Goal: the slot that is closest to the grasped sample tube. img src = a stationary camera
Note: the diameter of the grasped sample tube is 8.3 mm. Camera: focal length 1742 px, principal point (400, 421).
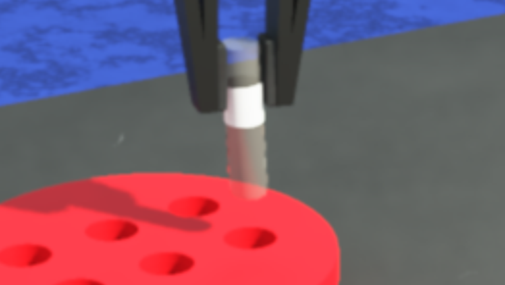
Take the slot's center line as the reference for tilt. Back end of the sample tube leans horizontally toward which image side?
Left
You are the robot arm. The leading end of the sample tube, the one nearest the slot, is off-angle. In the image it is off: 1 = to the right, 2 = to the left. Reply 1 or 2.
1
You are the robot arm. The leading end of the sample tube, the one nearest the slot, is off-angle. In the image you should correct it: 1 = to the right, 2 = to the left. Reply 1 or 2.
2
